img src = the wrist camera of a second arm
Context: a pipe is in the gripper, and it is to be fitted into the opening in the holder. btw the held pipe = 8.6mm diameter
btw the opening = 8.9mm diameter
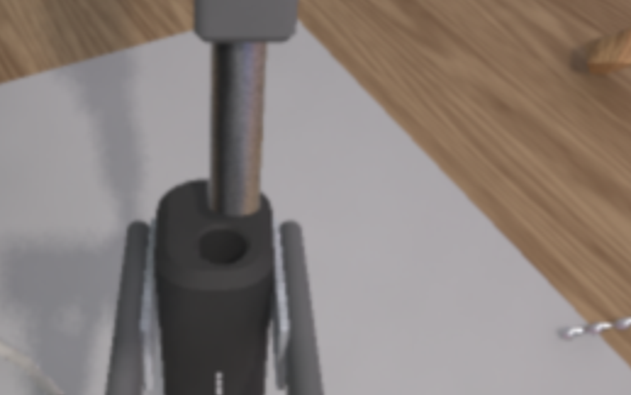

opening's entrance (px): (222, 243)
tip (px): (234, 204)
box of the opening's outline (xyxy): [197, 226, 247, 261]
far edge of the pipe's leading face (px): (234, 194)
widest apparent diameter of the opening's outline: 50 px
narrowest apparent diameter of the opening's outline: 36 px
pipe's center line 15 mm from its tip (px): (236, 119)
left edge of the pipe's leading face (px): (208, 204)
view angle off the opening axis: 45 degrees

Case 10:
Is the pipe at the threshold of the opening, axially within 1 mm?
no
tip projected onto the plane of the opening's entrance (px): (233, 243)
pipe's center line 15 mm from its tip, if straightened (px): (235, 134)

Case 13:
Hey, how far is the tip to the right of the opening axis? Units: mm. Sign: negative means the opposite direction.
+2

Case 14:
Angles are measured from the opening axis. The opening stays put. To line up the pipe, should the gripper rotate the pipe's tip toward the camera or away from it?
Rotate the tip 18° away from the camera.

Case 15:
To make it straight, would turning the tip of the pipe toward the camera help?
No
